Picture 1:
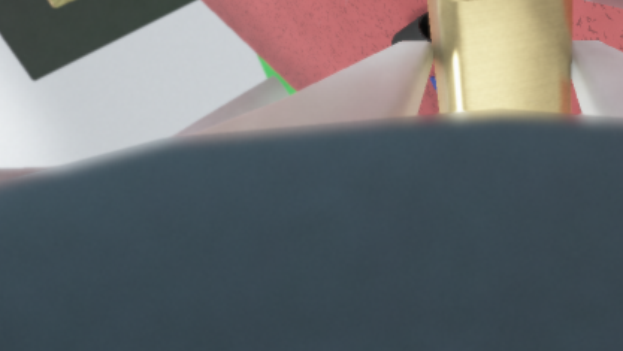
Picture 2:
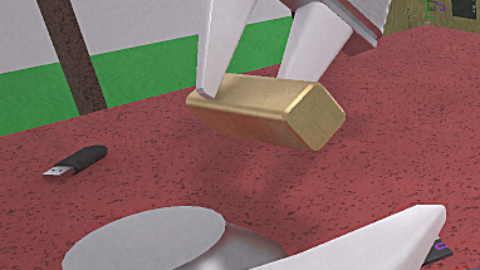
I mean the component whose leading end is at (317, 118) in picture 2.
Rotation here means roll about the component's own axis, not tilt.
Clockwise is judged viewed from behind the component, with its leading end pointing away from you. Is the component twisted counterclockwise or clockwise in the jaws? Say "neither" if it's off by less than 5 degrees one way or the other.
counterclockwise

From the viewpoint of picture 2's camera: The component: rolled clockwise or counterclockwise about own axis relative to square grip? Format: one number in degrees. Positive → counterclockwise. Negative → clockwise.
-14
